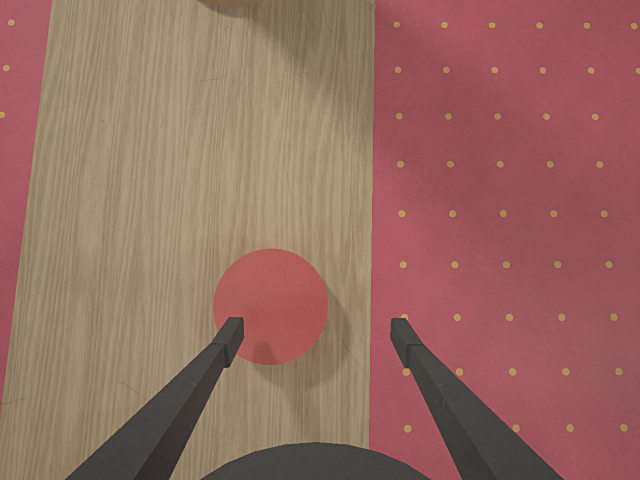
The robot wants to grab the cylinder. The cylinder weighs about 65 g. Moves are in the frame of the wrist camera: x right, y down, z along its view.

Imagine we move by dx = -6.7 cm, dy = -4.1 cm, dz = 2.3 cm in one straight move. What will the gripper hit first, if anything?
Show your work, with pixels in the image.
Path of the gripper's tip: (317, 328) to (200, 244)
Height above the table: 3.9 cm to 2.0 cm
After 6.1 cm, a finger hits the cylinder at (295, 273).
Answer: The cylinder
